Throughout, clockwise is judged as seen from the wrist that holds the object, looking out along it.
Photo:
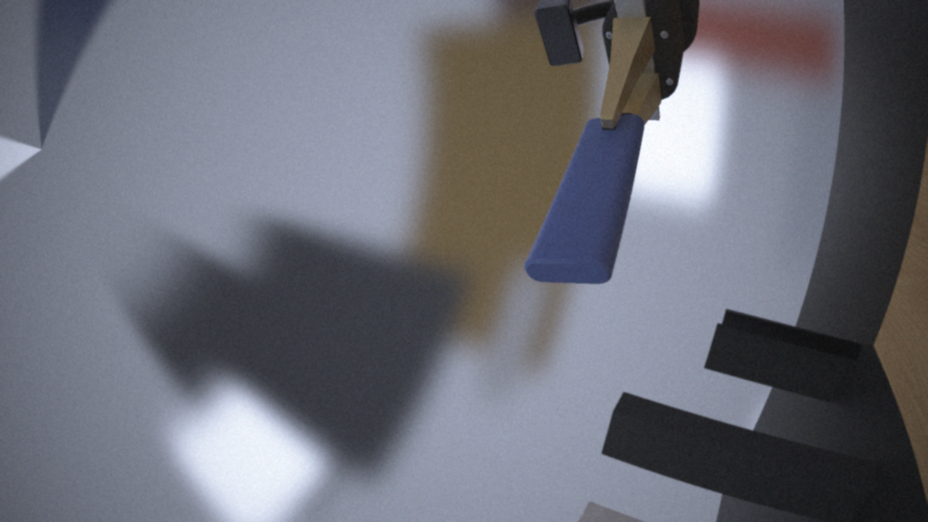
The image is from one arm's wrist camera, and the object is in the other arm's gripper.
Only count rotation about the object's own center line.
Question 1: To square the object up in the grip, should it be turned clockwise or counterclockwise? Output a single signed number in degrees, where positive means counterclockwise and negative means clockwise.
5.7
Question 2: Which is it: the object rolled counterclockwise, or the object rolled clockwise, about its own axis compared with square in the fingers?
clockwise
